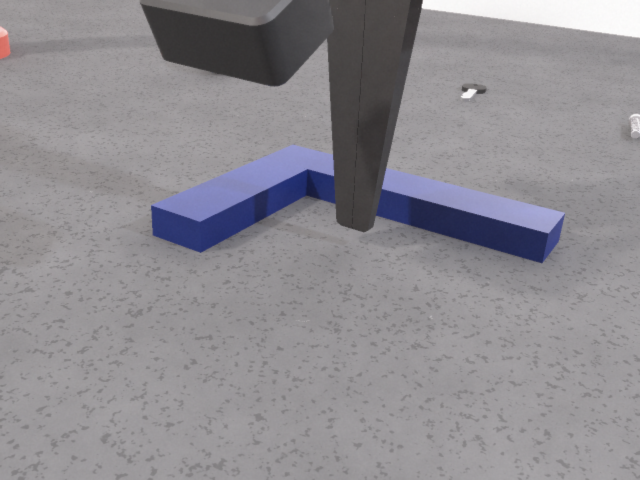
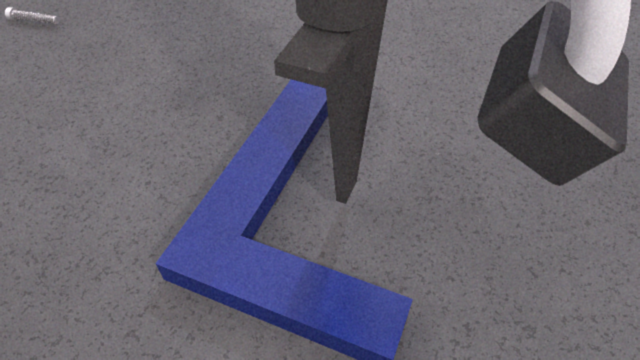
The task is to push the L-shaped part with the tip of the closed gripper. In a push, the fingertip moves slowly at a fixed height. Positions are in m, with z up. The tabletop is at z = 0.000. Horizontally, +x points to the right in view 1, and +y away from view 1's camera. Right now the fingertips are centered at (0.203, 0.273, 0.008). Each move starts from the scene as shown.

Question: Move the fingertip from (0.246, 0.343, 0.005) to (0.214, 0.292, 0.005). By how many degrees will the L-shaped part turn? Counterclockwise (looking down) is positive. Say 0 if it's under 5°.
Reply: -15

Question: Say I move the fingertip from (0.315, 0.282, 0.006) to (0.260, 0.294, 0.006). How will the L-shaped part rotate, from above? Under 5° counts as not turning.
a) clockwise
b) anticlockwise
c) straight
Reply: c

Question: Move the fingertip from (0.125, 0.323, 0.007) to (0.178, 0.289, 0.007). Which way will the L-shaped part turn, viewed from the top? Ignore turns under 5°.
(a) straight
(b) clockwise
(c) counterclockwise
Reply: c
